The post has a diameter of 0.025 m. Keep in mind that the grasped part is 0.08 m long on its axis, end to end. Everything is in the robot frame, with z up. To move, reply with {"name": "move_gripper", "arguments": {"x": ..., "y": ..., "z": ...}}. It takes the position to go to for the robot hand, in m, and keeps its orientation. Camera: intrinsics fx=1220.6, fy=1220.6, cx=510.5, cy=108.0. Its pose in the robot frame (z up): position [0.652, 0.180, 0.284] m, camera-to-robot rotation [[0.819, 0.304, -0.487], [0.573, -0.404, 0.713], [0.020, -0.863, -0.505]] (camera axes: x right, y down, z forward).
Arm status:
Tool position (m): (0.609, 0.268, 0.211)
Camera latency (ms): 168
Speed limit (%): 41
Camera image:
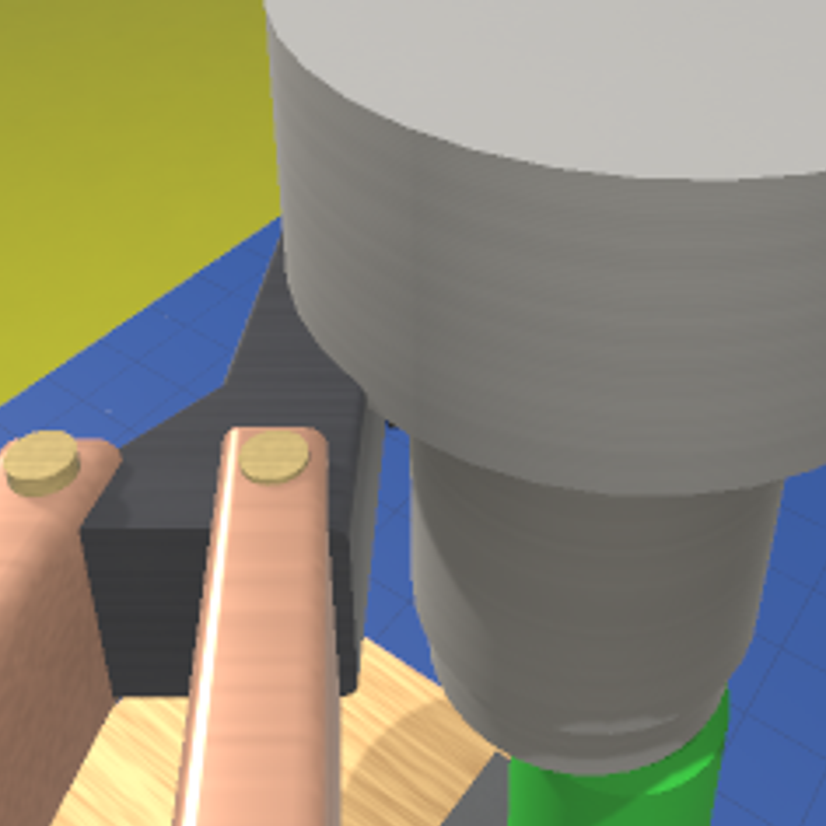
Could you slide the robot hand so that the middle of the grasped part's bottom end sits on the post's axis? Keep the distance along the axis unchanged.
{"name": "move_gripper", "arguments": {"x": 0.614, "y": 0.271, "z": 0.211}}
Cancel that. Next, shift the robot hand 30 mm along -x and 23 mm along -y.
{"name": "move_gripper", "arguments": {"x": 0.579, "y": 0.245, "z": 0.211}}
